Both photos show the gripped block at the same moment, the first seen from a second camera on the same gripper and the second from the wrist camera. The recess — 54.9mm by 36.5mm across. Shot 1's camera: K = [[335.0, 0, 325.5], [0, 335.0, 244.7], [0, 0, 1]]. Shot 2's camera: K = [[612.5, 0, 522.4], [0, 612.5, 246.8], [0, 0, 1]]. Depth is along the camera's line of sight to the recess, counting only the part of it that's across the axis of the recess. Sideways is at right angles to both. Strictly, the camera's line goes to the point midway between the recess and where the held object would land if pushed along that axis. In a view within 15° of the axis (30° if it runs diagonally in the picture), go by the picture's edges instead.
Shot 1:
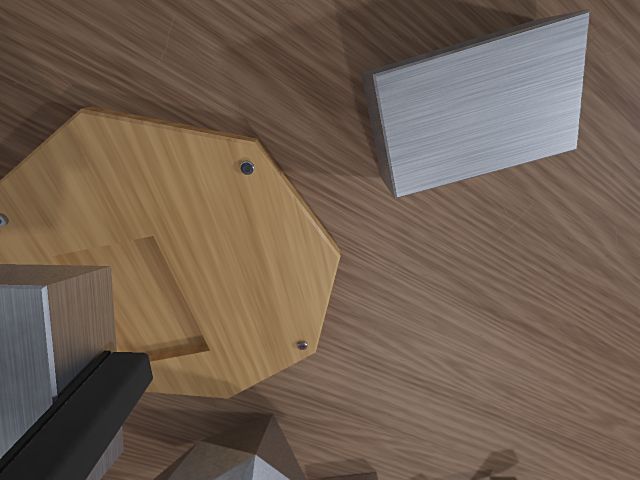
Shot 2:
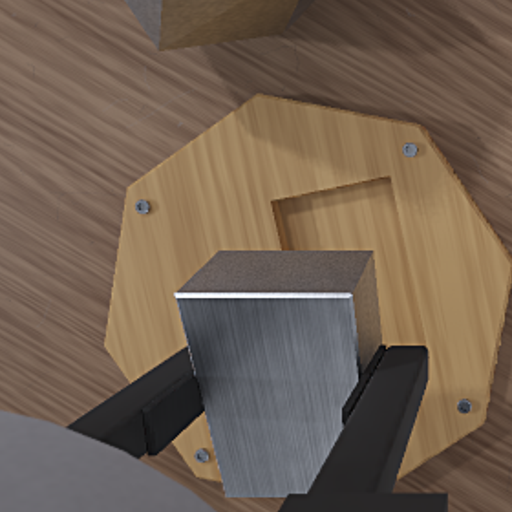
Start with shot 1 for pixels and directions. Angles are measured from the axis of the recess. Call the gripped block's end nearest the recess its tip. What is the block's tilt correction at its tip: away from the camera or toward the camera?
The tip needs 14° toward the camera.
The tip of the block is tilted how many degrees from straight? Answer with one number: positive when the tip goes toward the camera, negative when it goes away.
-14°
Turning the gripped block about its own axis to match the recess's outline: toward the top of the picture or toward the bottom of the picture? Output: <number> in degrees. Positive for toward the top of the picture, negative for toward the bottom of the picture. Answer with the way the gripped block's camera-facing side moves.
12
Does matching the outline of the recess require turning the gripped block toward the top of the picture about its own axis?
Yes
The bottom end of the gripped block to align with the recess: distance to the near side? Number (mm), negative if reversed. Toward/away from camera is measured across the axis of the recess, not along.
-7
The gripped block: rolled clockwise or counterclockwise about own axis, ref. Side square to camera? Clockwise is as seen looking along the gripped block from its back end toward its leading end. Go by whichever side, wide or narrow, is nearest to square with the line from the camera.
Clockwise
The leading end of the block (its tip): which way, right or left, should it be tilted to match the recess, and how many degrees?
Left, 16°
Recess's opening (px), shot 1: [138, 308]
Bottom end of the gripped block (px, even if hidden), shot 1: [56, 359]
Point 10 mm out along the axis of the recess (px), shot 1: [126, 326]
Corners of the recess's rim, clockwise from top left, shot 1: [51, 256], [153, 235], [210, 350], [126, 366]
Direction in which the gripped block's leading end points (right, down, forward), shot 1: [0.00, -0.13, 0.99]
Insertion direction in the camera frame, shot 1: [-0.05, -0.47, 0.88]
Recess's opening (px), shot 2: [350, 279]
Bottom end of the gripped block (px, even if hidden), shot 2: [312, 348]
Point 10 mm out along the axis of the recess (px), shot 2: [338, 283]
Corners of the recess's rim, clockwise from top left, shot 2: [270, 200], [390, 175], [429, 358], [311, 380]
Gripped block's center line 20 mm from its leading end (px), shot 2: [284, 402]
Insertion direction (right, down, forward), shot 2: [0.04, -0.06, 1.00]
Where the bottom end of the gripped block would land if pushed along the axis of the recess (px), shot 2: [360, 320]
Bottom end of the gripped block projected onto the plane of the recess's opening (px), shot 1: [122, 281]
